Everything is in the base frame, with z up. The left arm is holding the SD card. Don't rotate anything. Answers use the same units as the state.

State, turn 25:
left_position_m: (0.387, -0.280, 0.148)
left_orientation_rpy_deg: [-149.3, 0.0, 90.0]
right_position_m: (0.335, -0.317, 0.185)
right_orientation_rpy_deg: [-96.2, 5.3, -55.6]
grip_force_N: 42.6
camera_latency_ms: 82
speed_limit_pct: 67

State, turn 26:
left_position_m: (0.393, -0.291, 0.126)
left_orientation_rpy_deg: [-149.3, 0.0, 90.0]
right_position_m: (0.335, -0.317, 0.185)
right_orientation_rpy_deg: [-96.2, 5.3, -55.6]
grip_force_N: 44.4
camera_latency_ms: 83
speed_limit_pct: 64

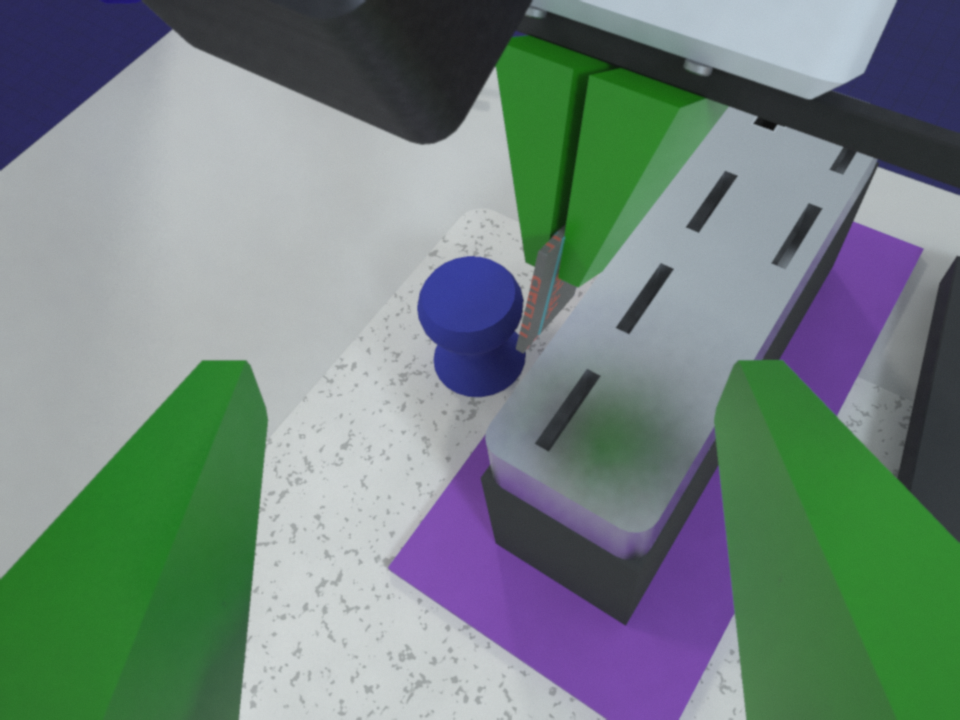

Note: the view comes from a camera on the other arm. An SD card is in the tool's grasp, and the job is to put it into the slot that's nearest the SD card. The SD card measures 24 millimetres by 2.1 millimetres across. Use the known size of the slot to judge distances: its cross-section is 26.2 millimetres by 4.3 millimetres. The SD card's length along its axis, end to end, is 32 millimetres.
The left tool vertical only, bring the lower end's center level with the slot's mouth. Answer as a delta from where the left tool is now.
(0.000, 0.000, -0.026)
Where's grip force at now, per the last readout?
44.4 N
